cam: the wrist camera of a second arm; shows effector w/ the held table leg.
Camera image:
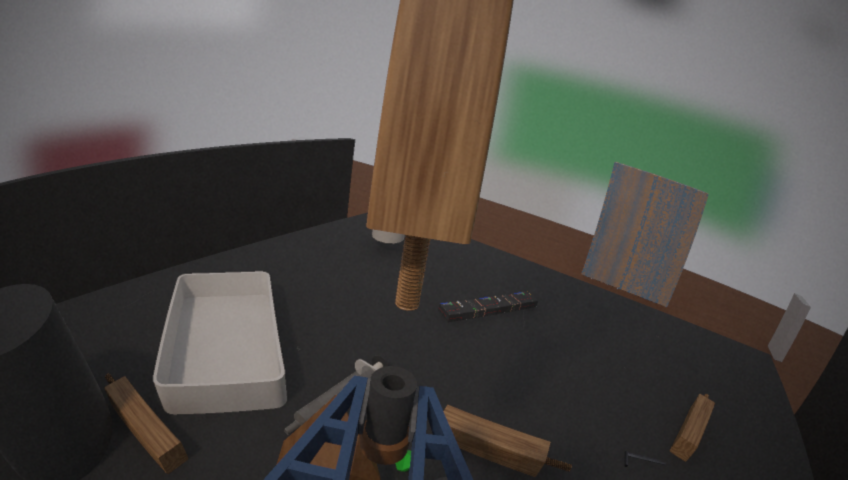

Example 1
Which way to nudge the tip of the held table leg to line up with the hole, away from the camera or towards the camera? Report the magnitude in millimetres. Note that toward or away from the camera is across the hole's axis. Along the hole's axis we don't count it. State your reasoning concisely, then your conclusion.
Tip at [407, 304], hole at [393, 381]
Gap along the axis ≈ 29.5 mm
Pushed straight in, it lands at [393, 389]
Its miss has a component of 7.9 px towards the camera
Scale that way ≈ 2.32 px/mm
Offset = 7.9 / 2.32 = 3.4 mm
So: 3.4 mm away
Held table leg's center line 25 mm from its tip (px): [422, 207]
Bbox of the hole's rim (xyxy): [382, 373, 405, 389]
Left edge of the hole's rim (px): [382, 379]
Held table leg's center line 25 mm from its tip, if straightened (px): [422, 207]
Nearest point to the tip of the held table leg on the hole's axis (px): [406, 297]
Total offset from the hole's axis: 3.4 mm
